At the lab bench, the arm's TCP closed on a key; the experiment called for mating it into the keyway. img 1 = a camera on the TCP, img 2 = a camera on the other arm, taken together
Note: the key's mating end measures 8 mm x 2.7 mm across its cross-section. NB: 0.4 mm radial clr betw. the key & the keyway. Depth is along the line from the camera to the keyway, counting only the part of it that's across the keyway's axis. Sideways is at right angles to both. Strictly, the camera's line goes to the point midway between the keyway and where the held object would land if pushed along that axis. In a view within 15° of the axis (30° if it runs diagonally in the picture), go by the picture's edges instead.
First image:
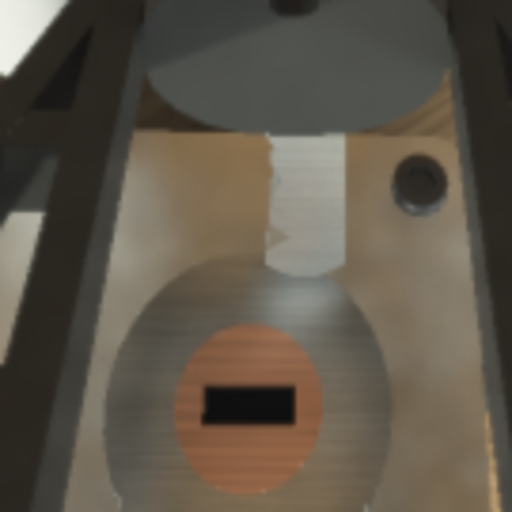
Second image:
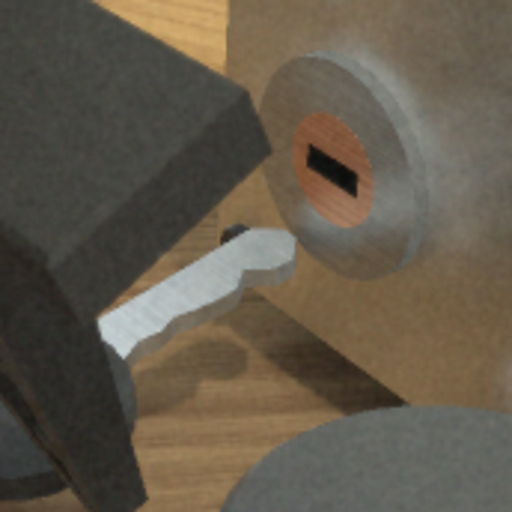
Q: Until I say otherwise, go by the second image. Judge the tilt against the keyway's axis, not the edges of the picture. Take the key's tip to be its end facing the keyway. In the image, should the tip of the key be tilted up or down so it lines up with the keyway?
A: down

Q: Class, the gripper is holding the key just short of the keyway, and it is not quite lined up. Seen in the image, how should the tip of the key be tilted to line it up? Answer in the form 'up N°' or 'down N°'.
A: down 7.9°

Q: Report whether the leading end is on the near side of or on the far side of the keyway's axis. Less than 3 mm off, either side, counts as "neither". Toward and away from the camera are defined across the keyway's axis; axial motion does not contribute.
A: Far side

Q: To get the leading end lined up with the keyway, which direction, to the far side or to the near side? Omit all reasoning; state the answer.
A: Near side

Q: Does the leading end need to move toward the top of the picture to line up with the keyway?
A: Yes

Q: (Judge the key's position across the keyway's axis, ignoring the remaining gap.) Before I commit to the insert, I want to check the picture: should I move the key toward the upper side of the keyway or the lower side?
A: Move it toward the upper side in the picture.
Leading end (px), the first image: (304, 263)
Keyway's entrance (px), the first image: (248, 406)
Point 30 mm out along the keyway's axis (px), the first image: (250, 315)
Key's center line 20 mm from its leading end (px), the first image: (301, 163)
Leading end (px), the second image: (289, 241)
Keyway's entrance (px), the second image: (332, 170)
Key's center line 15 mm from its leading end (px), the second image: (195, 299)
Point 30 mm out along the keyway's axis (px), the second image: (119, 254)
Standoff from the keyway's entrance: 1.3 mm
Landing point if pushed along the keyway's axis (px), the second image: (297, 238)
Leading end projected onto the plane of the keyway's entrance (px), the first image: (304, 267)
